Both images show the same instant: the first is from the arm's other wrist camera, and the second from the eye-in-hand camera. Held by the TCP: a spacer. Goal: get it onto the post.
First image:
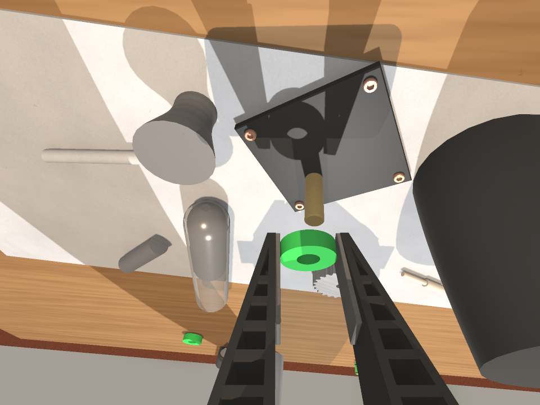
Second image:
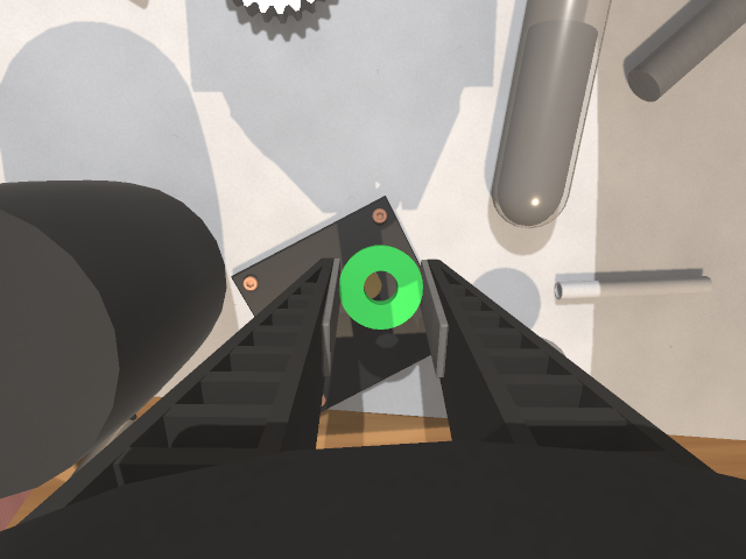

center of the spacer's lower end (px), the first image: (307, 243)
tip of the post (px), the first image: (314, 221)
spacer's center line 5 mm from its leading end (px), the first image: (308, 253)
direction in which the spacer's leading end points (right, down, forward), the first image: [0.00, -0.80, 0.60]
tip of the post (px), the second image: (367, 286)
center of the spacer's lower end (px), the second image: (380, 284)
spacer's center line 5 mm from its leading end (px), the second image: (380, 286)
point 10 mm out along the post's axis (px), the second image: (370, 292)
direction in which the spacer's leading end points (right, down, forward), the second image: [-0.01, -0.10, 0.99]
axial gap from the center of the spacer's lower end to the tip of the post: 10.7 mm
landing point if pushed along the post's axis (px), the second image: (376, 278)
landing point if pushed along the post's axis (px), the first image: (307, 224)
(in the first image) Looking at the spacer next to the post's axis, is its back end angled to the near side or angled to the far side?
far side
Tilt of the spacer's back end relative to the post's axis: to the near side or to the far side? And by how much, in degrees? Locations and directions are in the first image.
far side, 4.8 degrees
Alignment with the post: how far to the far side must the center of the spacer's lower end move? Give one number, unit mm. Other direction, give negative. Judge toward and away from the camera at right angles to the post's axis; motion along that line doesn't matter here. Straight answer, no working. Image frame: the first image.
-2.2
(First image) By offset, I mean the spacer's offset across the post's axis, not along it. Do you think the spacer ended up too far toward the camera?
No
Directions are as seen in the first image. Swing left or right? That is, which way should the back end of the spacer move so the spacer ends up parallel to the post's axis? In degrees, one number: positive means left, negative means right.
3.9
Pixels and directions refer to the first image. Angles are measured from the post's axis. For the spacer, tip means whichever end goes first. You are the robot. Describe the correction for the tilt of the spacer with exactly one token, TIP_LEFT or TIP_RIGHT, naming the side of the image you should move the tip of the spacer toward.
TIP_RIGHT
